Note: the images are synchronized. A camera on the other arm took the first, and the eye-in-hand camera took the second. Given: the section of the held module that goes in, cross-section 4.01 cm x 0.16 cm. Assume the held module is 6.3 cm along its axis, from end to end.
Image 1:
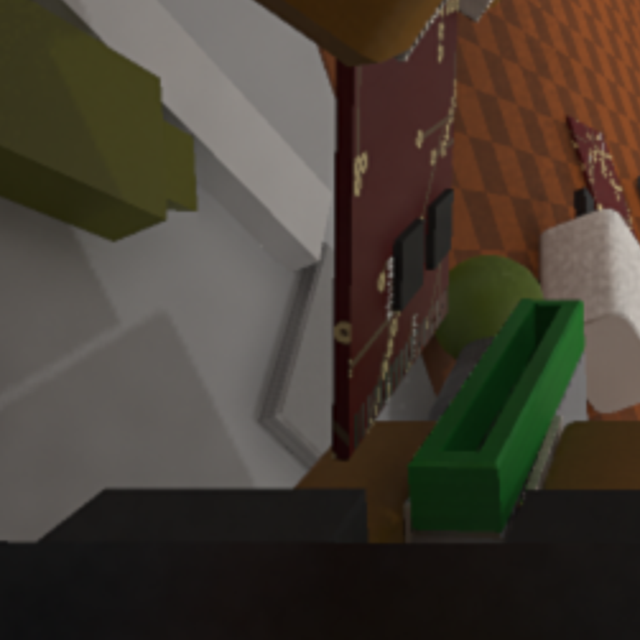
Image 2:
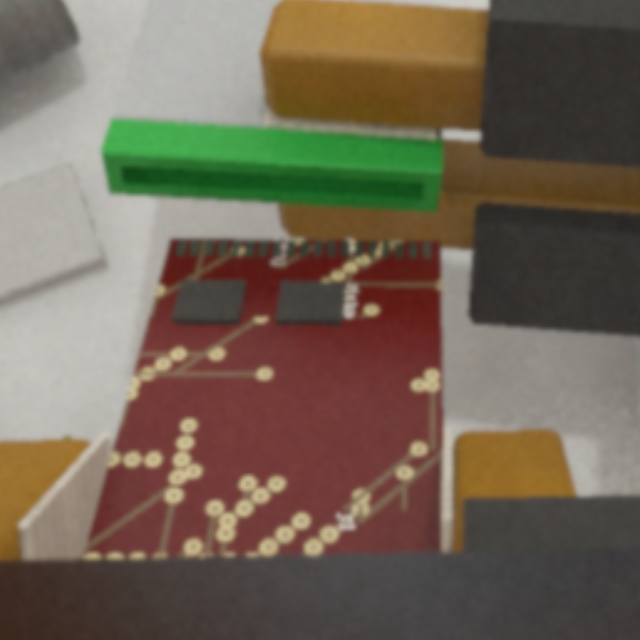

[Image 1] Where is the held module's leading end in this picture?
[398, 375]

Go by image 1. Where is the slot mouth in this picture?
[511, 365]

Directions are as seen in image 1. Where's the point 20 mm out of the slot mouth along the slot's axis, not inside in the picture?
[502, 195]

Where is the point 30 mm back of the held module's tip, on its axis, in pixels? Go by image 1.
[405, 109]

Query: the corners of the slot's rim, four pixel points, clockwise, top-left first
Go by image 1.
[533, 303], [562, 304], [479, 452], [439, 450]

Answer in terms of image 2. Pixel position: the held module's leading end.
[306, 242]

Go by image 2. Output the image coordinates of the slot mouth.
[273, 184]

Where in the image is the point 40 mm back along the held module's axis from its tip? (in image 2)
[277, 466]

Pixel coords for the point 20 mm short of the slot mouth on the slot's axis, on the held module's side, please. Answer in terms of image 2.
[257, 293]

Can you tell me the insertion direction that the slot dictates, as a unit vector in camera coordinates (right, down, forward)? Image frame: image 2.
[-0.01, -0.71, 0.70]

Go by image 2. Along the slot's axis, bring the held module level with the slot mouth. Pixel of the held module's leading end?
[306, 240]

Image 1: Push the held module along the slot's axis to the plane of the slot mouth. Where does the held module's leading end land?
[398, 379]

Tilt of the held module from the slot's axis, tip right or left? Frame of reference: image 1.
left

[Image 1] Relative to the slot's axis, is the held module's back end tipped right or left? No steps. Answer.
right

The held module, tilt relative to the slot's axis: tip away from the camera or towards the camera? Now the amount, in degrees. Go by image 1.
away, 1.5°

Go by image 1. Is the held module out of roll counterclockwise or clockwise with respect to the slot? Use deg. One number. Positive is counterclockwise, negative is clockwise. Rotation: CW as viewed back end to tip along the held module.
3.5

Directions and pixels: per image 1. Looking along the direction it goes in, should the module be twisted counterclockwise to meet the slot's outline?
No.

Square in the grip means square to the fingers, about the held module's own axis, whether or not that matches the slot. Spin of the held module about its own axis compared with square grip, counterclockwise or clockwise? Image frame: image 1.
clockwise

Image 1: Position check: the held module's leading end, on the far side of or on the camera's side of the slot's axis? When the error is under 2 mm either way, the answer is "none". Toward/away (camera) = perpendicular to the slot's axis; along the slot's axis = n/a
none

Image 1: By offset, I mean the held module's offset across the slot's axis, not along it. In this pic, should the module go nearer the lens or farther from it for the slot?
Farther

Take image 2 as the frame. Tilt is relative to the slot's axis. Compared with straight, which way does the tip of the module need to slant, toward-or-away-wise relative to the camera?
Toward the camera
